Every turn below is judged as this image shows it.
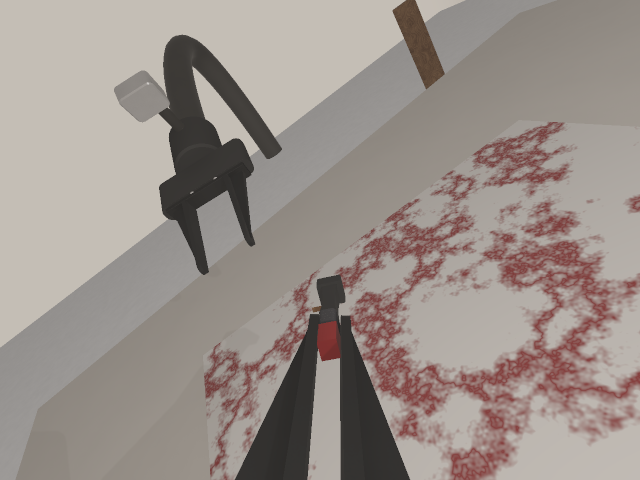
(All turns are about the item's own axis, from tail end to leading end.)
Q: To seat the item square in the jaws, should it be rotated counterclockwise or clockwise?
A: Clockwise
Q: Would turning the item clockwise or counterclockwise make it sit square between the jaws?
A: Clockwise
